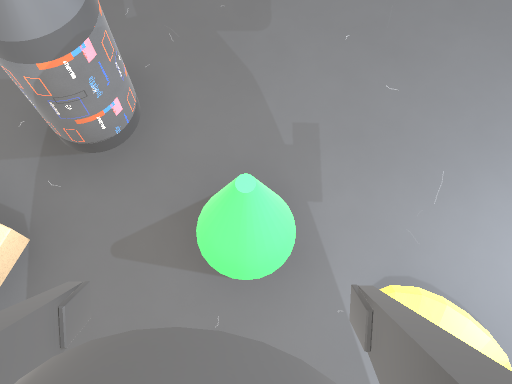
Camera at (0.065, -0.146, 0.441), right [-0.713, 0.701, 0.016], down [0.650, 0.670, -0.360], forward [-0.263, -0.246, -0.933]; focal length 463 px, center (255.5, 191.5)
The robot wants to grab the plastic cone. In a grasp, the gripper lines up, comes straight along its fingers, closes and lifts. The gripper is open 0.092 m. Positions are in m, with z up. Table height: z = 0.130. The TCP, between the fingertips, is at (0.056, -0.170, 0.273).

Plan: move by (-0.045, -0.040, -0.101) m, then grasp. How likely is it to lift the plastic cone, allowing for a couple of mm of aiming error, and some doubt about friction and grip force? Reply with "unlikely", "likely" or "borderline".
likely

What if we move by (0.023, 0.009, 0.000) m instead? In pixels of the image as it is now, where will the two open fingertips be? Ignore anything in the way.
(53, 368) and (326, 371)

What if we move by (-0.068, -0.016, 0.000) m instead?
(203, 151) and (431, 154)
